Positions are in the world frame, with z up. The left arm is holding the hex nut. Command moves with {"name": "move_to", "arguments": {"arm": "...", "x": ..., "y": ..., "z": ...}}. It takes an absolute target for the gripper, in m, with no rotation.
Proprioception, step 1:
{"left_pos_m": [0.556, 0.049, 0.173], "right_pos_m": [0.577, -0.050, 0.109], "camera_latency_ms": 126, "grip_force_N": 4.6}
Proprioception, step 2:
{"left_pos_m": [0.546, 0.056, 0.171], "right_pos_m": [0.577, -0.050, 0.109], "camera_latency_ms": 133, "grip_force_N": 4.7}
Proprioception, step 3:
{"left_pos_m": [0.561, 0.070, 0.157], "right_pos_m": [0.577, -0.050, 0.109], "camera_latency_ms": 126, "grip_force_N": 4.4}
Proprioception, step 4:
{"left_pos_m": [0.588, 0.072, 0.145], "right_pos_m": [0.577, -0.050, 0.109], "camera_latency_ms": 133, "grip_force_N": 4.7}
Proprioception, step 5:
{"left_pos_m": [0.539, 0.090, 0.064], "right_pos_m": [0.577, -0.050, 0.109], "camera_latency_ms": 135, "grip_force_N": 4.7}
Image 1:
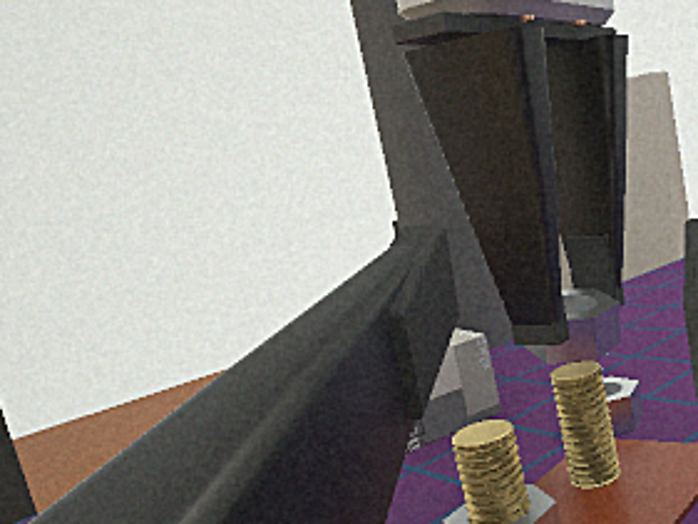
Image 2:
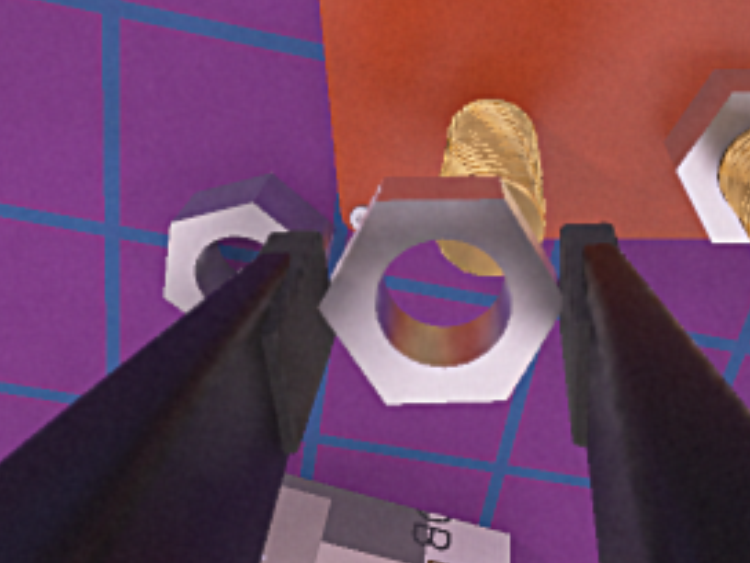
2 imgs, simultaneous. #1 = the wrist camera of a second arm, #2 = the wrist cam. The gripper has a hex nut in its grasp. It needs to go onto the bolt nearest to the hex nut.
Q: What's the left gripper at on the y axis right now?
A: 0.090 m

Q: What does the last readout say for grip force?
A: 4.7 N
